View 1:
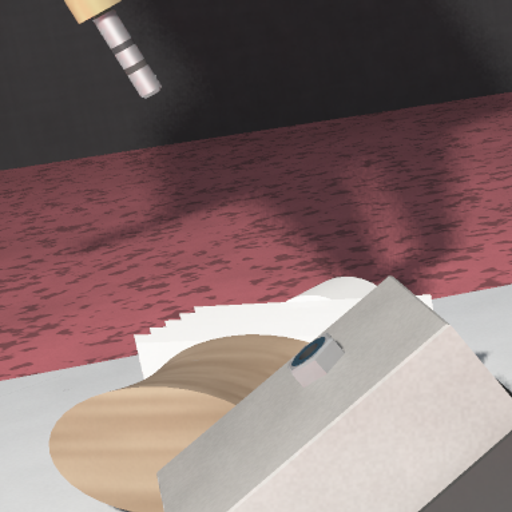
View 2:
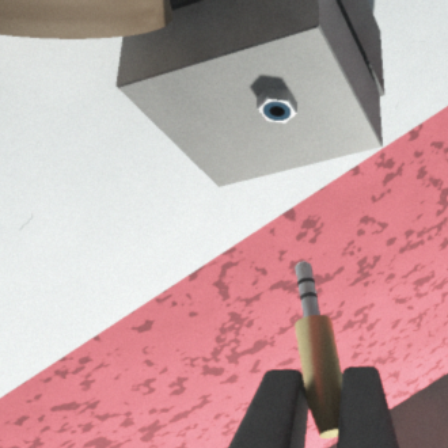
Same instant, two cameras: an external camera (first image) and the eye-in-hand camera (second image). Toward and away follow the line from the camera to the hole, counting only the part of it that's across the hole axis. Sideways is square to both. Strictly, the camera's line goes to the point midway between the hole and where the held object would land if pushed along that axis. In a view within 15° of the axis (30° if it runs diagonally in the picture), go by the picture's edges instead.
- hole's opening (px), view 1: (308, 351)
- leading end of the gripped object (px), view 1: (153, 94)
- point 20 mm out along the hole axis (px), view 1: (225, 257)
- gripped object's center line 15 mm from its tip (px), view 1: (97, 5)
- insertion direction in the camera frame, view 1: [0.58, 0.73, 0.36]
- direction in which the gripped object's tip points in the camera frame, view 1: [0.46, 0.83, 0.33]
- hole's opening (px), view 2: (277, 111)
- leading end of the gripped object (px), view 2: (303, 264)
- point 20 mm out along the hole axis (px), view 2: (276, 179)
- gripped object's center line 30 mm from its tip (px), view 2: (326, 398)
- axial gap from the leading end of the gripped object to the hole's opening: 45.4 mm
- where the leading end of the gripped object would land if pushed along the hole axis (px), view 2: (302, 94)
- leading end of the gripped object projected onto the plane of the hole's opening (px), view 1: (344, 315)

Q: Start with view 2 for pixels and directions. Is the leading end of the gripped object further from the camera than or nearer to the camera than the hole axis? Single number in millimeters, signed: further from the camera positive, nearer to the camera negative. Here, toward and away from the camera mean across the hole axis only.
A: -6.3

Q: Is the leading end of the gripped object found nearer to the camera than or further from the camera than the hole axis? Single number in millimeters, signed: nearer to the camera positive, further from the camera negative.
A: 6.3

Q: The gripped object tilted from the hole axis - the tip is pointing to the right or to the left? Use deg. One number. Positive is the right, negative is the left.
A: -8

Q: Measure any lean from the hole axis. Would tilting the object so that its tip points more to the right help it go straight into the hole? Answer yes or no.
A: yes

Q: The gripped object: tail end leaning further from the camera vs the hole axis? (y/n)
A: no

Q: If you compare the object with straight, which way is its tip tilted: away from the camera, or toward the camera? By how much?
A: Away from the camera, 5 degrees

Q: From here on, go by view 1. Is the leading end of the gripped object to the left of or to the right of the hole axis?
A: right

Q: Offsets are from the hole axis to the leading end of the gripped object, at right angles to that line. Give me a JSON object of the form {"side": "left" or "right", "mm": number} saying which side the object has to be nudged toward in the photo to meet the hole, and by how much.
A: {"side": "left", "mm": 8.1}
